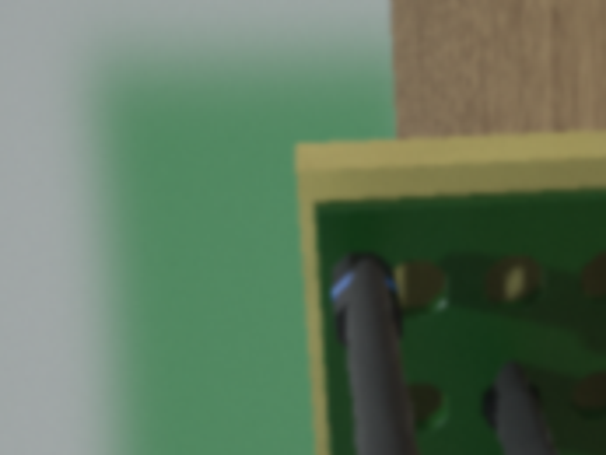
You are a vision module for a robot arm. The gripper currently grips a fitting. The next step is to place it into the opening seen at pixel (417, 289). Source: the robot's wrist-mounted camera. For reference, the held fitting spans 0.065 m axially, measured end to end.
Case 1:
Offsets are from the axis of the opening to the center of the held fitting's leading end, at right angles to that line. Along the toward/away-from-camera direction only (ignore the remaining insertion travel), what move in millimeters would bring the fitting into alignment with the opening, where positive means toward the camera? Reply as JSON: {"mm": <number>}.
{"mm": -7}

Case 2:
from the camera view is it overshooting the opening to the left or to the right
to the left

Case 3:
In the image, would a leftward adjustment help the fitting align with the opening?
No
